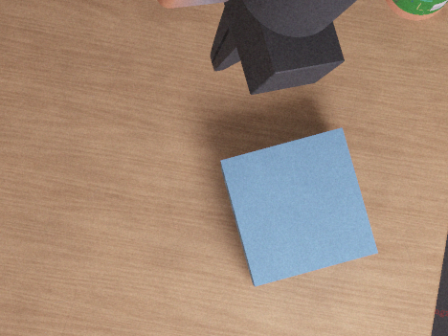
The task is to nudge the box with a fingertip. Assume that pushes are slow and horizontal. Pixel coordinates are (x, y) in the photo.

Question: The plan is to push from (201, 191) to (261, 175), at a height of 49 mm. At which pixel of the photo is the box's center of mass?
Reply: (295, 209)

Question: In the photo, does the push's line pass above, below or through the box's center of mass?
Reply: Above it

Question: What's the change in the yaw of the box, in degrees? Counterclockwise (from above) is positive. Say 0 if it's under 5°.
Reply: -17
